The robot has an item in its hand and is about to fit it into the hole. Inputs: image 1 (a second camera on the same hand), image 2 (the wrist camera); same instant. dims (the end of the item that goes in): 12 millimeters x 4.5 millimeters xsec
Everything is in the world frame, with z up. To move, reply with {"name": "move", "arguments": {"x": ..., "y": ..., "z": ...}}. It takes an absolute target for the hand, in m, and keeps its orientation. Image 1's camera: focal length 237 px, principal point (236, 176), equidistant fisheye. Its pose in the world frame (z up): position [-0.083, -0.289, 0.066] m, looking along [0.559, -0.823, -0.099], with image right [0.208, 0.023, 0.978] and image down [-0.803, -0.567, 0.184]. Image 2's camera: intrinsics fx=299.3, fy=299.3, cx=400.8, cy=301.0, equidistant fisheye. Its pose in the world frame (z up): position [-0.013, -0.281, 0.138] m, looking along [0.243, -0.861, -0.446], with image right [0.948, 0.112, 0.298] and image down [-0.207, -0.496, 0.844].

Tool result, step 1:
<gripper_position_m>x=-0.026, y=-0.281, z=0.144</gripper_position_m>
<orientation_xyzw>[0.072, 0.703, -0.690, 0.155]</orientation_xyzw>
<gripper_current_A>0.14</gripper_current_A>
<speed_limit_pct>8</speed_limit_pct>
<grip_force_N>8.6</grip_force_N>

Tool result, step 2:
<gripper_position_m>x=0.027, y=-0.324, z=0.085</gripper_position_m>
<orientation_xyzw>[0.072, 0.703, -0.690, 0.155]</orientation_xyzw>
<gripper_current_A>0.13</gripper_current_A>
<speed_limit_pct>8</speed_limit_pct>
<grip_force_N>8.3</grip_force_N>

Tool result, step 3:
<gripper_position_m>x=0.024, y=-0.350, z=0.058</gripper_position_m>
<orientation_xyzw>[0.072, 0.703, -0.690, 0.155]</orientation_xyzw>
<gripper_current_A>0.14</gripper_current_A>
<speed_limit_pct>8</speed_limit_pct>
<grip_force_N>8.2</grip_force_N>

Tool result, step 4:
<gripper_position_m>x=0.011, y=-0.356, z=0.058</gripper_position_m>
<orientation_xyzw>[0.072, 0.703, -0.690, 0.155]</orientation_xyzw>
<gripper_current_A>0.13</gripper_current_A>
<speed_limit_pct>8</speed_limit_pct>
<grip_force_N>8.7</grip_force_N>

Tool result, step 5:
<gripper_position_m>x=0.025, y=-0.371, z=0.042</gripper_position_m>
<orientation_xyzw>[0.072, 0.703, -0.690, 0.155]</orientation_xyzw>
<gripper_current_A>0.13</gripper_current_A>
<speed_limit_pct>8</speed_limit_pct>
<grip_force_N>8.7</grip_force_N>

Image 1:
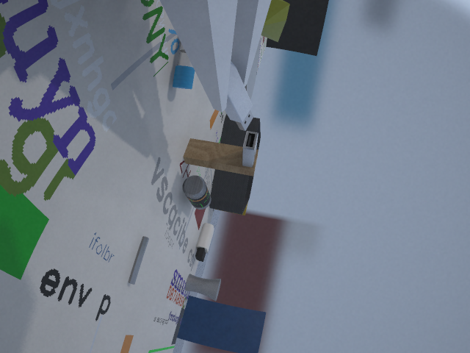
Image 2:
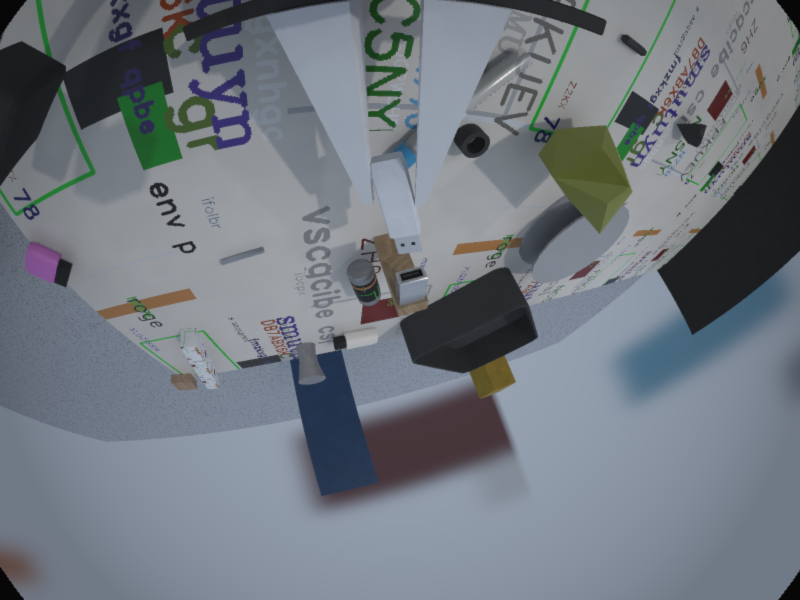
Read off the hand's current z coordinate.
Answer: 0.042 m

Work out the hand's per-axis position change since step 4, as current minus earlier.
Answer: x=0.014, y=-0.015, z=-0.016

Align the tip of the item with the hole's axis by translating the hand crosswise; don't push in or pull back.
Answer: {"name": "move", "arguments": {"x": 0.025, "y": -0.371, "z": 0.045}}

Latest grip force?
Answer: 8.7 N
